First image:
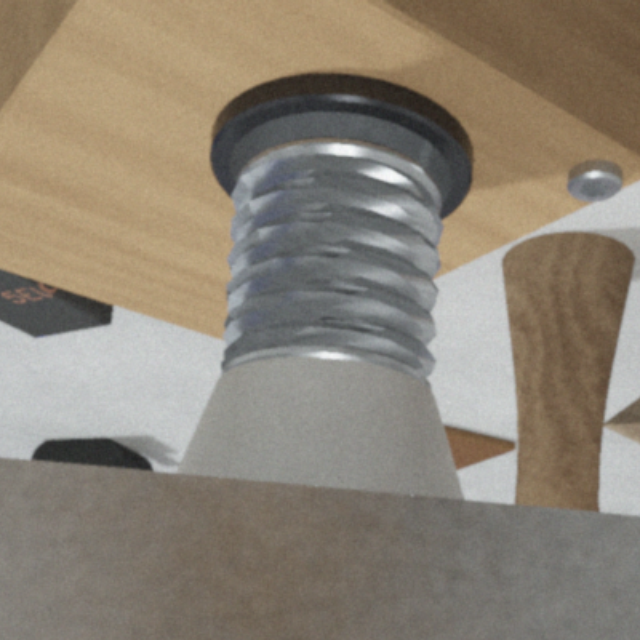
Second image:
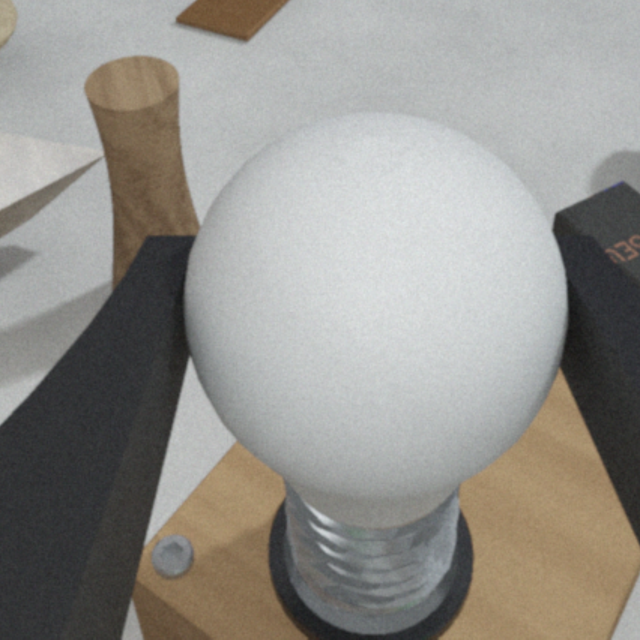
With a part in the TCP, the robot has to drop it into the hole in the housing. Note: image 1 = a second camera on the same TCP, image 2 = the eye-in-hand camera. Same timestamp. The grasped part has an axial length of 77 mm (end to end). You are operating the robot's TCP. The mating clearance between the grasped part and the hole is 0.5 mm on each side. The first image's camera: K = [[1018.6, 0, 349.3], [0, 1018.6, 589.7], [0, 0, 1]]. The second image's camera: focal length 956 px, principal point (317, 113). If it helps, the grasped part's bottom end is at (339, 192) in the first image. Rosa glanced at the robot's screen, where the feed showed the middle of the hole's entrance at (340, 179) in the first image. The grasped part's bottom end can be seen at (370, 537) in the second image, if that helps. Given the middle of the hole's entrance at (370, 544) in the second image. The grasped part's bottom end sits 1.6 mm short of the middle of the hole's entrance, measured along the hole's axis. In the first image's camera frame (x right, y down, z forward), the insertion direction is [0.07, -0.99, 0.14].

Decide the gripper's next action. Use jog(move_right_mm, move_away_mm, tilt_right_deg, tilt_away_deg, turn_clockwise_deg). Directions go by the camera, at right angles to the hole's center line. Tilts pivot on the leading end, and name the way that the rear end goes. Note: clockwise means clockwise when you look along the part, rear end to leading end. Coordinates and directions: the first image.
jog(0.0, -0.3, -1, 0, 0)
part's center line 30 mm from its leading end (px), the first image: (323, 430)
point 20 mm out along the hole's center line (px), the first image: (328, 335)
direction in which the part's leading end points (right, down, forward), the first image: [0.06, -0.99, 0.14]
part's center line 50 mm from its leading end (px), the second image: (373, 324)
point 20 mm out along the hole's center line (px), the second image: (373, 471)
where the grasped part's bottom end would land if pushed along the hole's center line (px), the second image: (370, 542)
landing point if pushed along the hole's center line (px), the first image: (340, 180)
